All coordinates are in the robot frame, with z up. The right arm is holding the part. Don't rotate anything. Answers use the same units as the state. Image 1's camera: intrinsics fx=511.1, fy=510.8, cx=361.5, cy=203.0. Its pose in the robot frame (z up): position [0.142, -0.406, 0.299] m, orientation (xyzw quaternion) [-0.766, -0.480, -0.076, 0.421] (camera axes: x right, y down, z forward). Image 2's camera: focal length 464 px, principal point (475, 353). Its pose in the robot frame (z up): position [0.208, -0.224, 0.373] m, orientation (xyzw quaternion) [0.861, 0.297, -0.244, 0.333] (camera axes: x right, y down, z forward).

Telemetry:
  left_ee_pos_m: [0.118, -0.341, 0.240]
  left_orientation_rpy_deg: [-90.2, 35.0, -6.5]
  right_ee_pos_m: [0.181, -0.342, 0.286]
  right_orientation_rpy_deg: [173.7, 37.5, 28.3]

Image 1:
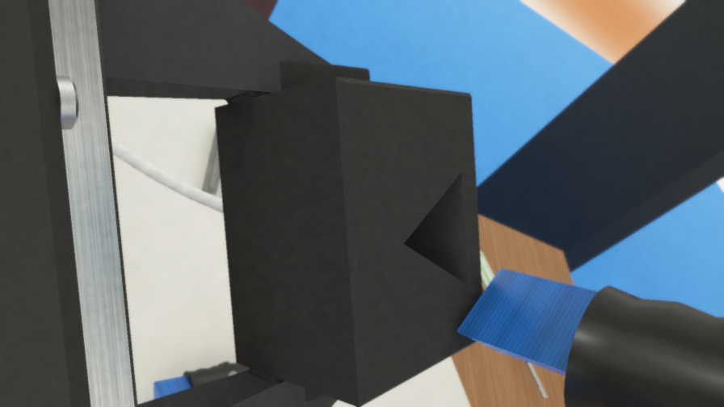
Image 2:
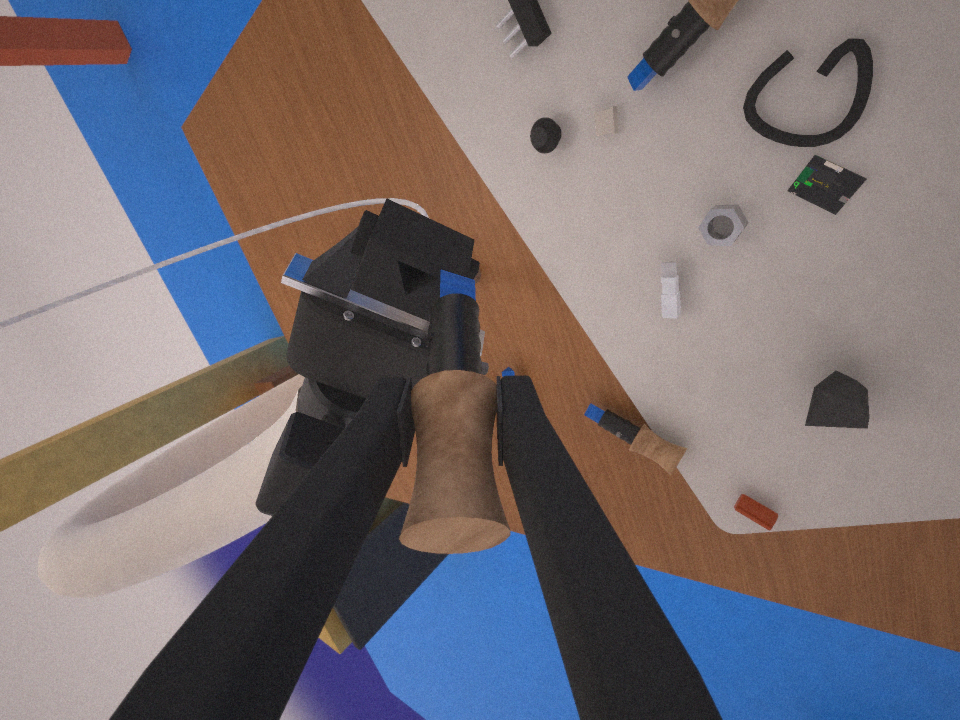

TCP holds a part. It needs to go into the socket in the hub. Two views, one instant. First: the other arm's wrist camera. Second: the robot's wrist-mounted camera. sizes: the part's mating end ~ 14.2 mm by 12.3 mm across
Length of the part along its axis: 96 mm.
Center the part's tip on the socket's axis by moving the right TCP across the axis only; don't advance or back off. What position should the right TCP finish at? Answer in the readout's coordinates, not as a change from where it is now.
[0.169, -0.348, 0.294]

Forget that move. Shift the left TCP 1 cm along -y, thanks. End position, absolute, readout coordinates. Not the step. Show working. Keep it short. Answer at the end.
Now at [0.118, -0.341, 0.240]
Move by [0.000, -0.010, 0.000]
x: 0.118 + 0.000 = 0.118
y: -0.341 - 0.010 = -0.351
z: 0.240 + 0.000 = 0.240
Answer: [0.118, -0.351, 0.240]
